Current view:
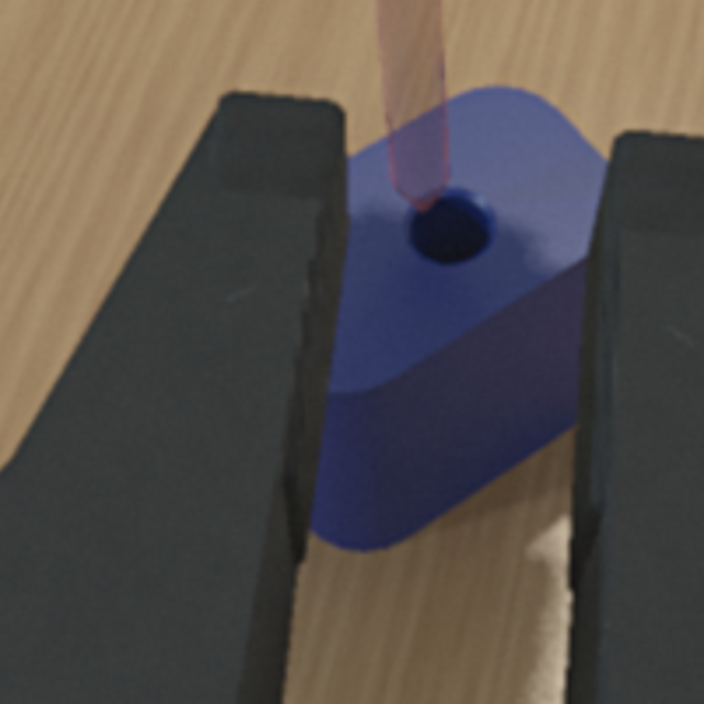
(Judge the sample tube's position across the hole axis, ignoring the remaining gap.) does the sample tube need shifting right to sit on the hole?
yes

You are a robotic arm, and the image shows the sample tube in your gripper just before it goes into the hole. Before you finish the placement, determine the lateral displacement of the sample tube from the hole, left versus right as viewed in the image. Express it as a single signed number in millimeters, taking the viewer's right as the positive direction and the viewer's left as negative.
-3.9 mm

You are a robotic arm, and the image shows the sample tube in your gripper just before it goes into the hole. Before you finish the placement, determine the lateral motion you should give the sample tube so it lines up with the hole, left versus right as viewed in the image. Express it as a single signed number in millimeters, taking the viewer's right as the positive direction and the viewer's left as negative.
+3.9 mm
